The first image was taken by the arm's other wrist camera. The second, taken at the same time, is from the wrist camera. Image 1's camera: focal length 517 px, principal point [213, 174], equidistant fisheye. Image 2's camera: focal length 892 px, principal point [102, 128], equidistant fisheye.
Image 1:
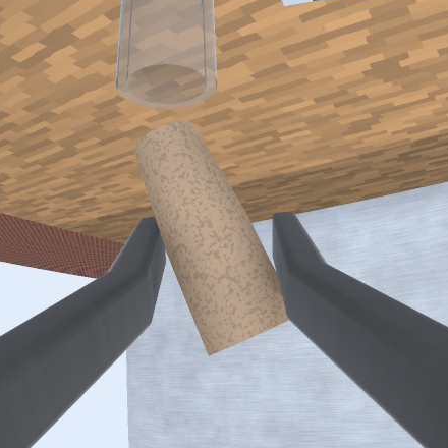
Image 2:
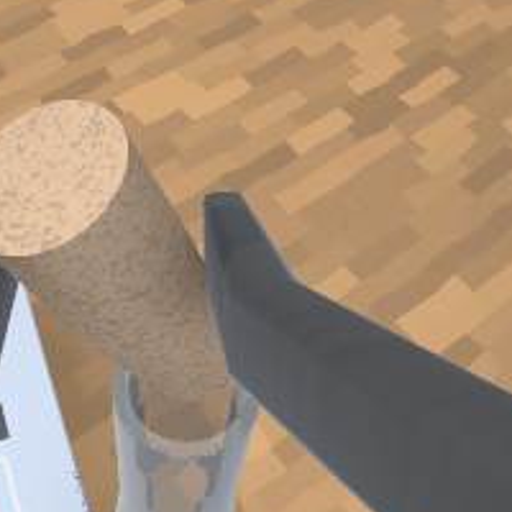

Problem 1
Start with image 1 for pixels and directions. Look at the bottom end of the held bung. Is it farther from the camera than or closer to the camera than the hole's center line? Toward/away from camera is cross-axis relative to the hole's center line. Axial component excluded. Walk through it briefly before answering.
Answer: Image 1: tip at [165, 139], hole at [166, 85]
Image 2: tip at [192, 354], hole at [187, 387]
Let g be the gap along the axis, d the offset away from image 1's camera, and s the offset to the right in image 1
s ≈ -0.2 mm
In image 1 it looks 11.3 mm out along the axis: 0.87 g + 0.5 d = 11.3
In image 2 it looks 4.4 mm out along the axis: 0.41 g + 0.91 d - 0.02 s = 4.4
Solving: g = 13.8 mm, d = -1.4 mm
So: closer

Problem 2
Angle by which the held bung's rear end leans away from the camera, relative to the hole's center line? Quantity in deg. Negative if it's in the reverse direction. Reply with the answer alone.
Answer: -3

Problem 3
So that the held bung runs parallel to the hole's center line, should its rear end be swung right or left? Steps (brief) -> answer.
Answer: Tip at [165, 139]
30 mm back along its center line: [224, 272]
If it were straight, that would be at [166, 285]
The difference has a component of 58.2 px right
At about 5.27 px/mm, that's 58.2 / 5.27 = 11.0 mm
Its rear end leans asin(11.0 / 30) = 22° that way, so its tip points left
So: left

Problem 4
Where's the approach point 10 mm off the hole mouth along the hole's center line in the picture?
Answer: [166, 126]

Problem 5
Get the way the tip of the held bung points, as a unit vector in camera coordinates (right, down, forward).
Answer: [-0.40, -0.86, 0.32]

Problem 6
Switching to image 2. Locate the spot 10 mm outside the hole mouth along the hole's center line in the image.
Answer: [190, 357]

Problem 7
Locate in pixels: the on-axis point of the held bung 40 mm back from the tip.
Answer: [57, 193]

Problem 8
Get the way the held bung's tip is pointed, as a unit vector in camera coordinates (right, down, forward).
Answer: [0.41, 0.59, 0.69]

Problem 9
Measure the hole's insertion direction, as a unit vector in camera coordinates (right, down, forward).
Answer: [0.04, 0.66, 0.75]

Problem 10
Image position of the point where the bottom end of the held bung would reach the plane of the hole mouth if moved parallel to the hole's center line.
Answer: [188, 395]

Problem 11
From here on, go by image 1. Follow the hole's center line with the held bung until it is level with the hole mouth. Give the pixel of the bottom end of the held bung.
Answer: [165, 82]

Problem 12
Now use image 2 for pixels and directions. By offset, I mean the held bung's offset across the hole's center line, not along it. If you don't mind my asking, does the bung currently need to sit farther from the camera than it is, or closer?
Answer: farther

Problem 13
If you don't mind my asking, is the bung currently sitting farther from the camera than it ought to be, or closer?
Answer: closer
